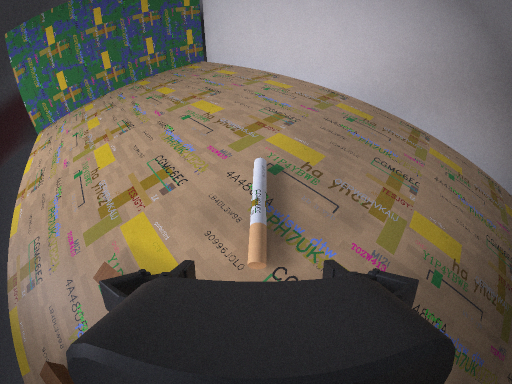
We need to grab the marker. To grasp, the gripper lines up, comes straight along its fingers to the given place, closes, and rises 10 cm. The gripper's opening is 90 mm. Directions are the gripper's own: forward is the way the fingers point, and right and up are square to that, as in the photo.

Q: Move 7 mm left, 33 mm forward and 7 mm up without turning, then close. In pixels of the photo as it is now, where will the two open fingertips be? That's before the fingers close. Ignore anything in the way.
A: (197, 247) and (303, 248)

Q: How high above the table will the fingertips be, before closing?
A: 20 mm

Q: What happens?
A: It slips out as the fingers close.

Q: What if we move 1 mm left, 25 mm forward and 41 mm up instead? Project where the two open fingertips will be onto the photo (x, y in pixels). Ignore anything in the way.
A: (200, 209) and (314, 208)

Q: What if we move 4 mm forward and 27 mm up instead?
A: (194, 232) and (323, 232)
